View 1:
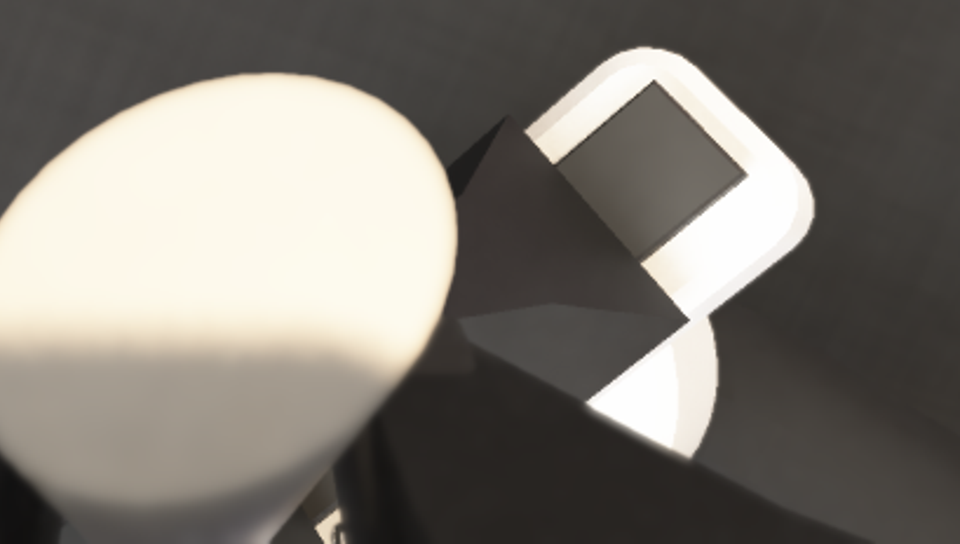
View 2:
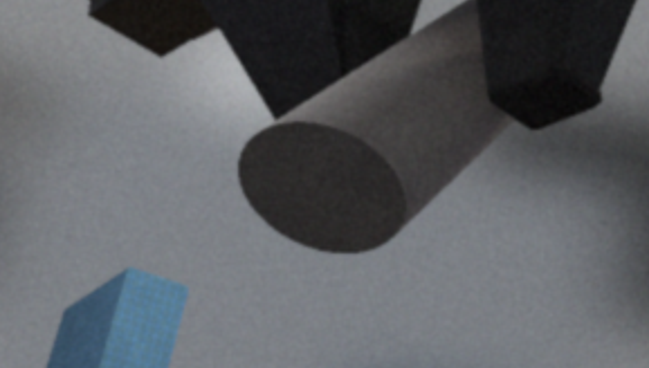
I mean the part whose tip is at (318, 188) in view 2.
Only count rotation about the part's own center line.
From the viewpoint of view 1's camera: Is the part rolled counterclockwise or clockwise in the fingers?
Counterclockwise
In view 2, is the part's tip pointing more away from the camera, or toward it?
Toward
